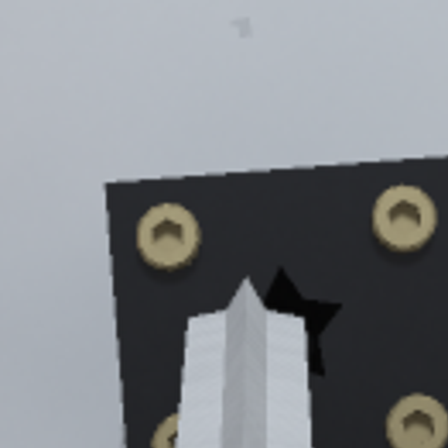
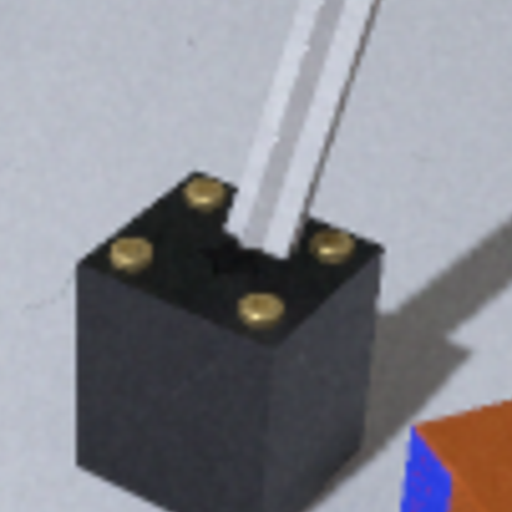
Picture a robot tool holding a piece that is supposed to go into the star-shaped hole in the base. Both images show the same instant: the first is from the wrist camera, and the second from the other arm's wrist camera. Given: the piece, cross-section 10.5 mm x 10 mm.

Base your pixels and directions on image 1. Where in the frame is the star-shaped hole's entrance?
(285, 328)

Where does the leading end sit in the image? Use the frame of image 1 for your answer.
(246, 335)

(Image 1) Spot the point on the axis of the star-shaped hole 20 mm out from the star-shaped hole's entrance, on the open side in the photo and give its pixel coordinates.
(290, 304)

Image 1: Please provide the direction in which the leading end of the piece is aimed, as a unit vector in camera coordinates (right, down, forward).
[0.01, -0.51, 0.86]

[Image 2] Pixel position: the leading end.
(259, 245)

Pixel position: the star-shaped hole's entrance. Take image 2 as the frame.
(234, 257)

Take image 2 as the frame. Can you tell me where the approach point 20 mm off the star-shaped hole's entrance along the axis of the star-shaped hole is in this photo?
(241, 138)

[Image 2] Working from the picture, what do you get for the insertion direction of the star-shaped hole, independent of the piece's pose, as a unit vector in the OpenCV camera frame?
[-0.03, 0.83, 0.56]

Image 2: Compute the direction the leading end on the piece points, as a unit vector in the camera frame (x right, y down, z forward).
[-0.30, 0.92, 0.24]

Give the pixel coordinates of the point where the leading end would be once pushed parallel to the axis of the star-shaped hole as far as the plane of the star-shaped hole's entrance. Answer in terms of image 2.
(258, 265)

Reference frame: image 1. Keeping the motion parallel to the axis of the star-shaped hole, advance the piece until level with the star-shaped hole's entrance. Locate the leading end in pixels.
(246, 338)

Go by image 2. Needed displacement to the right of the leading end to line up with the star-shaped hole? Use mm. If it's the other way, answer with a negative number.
-3

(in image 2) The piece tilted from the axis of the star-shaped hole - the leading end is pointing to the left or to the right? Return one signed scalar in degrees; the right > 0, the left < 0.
-14

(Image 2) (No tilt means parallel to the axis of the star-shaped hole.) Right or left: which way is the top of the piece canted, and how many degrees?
Right, 14 degrees

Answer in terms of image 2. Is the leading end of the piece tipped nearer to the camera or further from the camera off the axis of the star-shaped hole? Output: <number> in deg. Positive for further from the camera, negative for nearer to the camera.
-20

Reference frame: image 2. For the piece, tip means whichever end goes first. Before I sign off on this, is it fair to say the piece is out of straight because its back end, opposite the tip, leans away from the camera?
Yes

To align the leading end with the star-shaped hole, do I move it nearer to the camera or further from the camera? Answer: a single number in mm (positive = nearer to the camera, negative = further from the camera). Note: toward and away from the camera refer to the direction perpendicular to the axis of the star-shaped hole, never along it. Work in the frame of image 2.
-1

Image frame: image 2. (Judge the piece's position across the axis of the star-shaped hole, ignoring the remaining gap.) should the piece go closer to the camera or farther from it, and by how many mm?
farther from the camera, 1 mm

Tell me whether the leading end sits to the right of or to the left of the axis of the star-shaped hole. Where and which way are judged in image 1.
left

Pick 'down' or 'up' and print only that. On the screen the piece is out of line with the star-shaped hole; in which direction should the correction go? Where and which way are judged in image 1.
up
